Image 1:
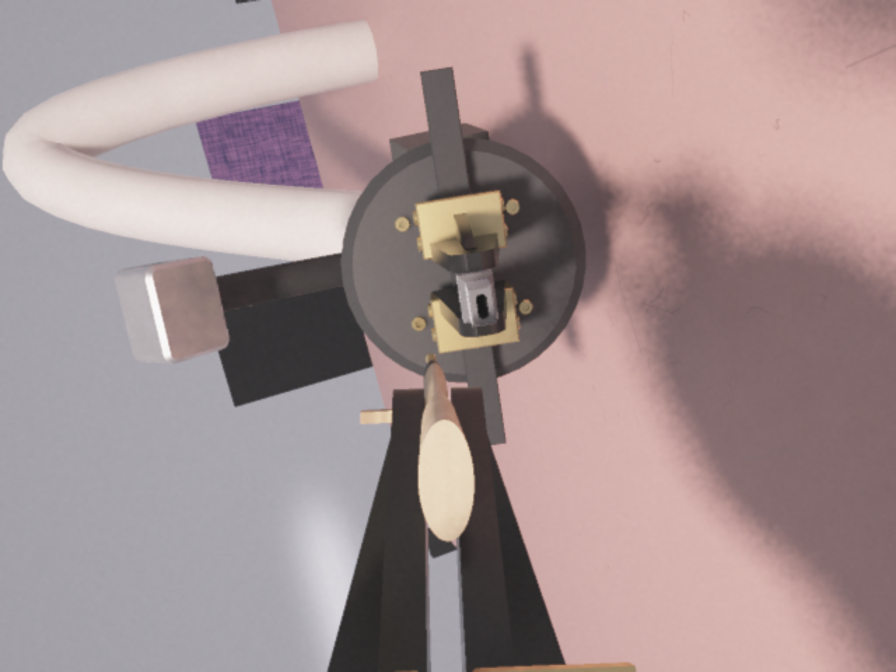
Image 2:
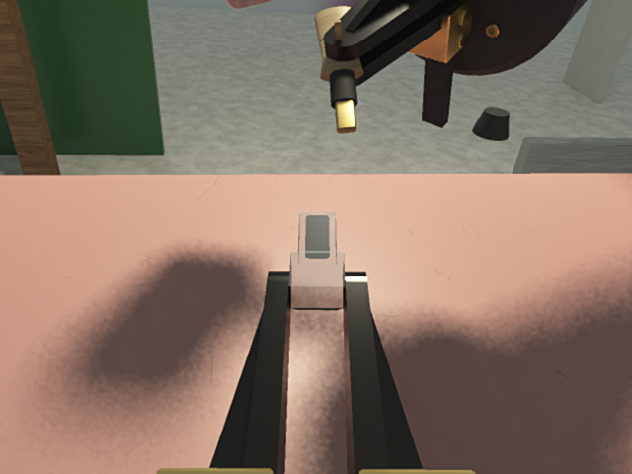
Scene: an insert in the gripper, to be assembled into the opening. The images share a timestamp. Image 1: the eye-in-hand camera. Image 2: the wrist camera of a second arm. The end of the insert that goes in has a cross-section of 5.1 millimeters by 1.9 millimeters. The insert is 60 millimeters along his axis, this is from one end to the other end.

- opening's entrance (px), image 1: (482, 306)
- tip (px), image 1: (431, 365)
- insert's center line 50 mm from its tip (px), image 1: (442, 452)
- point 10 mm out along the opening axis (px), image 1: (486, 314)
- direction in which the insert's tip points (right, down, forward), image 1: [-0.05, -0.18, 0.98]
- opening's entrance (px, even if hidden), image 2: (317, 218)
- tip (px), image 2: (346, 130)
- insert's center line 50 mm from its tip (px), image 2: (338, 31)
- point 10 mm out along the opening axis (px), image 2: (317, 189)
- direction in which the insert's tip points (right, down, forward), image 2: [0.01, 0.76, -0.65]
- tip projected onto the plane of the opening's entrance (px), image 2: (349, 181)
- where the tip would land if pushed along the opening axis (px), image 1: (431, 345)

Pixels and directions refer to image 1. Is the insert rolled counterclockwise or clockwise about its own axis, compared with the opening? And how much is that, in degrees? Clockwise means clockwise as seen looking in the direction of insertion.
clockwise, 6°

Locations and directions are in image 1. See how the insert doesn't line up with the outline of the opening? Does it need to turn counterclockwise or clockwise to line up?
counterclockwise

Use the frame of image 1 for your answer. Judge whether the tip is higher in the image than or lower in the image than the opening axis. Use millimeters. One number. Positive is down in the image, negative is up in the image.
8.9

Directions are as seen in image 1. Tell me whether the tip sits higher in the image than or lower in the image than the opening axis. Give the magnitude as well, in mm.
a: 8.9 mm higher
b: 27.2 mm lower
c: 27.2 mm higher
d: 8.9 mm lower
d

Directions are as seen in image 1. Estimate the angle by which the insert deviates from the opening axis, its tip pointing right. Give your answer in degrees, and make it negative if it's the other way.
-1

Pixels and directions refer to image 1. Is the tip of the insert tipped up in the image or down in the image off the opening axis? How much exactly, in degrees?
down, 1°

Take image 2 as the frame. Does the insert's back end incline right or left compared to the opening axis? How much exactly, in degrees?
left, 1°

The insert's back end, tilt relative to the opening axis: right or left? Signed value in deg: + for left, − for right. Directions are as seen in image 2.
1

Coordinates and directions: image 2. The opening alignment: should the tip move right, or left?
left

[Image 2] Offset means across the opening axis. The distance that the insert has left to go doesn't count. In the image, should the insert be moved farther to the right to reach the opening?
No

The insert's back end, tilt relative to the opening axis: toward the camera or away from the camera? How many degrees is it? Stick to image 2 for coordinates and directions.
away, 1°
